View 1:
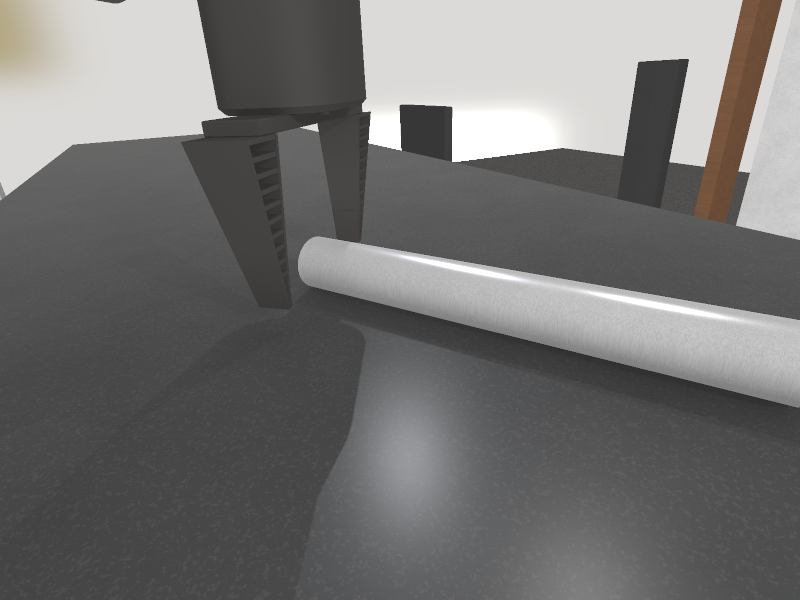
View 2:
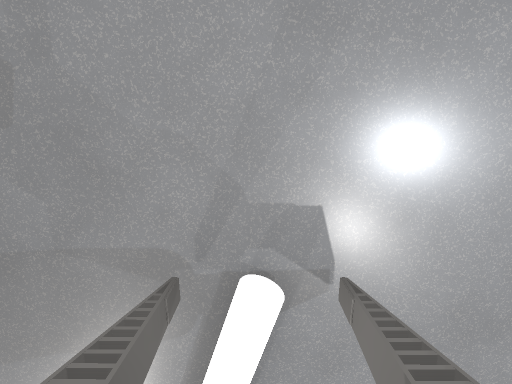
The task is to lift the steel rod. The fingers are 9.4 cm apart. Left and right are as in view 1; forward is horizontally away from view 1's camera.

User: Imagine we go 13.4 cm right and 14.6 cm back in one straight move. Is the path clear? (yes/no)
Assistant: no
